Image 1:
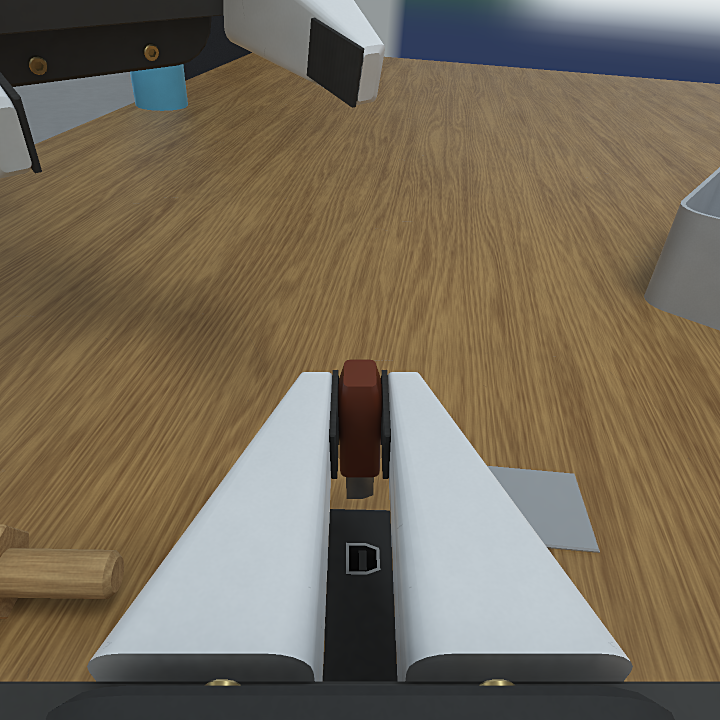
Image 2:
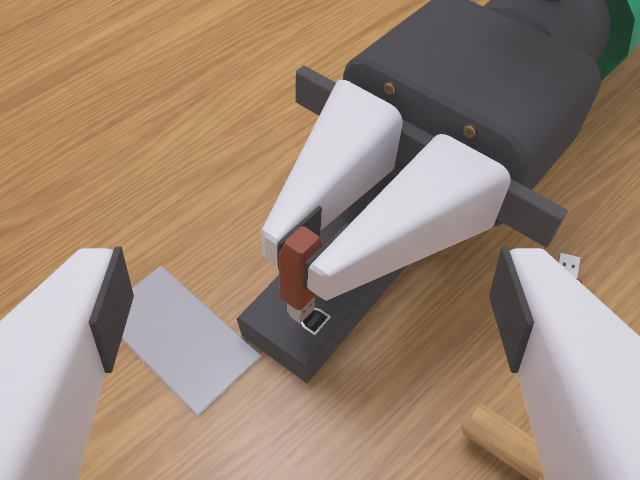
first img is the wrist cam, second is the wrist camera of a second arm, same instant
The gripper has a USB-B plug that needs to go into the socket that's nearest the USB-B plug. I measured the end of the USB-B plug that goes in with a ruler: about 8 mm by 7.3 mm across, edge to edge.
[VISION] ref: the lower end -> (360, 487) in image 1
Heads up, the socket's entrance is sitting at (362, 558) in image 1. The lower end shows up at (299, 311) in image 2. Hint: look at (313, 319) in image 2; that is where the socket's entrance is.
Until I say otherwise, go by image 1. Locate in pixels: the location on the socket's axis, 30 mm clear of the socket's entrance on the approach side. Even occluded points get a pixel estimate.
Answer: (369, 486)
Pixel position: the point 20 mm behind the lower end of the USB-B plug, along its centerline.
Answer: (360, 438)
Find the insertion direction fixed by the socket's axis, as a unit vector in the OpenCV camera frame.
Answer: [-0.06, 0.82, 0.58]
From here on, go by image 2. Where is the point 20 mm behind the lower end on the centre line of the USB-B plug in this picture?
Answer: (300, 280)
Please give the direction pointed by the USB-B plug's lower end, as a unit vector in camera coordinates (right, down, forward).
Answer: [-0.03, 0.62, 0.78]
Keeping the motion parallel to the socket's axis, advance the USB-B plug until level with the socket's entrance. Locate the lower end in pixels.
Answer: (303, 337)
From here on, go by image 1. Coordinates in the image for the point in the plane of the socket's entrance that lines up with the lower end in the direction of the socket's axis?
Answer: (356, 533)
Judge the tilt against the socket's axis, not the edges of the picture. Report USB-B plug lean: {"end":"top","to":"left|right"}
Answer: {"end":"top","to":"left"}
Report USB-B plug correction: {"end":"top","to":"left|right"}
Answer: {"end":"top","to":"right"}
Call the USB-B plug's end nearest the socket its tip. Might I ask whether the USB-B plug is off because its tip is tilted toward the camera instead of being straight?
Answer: No
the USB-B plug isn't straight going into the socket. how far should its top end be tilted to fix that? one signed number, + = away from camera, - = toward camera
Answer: +5.3°
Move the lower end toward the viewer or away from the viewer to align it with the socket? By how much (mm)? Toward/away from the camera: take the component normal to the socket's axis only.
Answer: 8.2 mm toward
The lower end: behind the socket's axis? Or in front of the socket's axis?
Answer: behind
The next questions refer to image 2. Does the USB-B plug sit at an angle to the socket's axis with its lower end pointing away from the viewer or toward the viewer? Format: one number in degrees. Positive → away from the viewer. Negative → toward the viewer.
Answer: -1.0
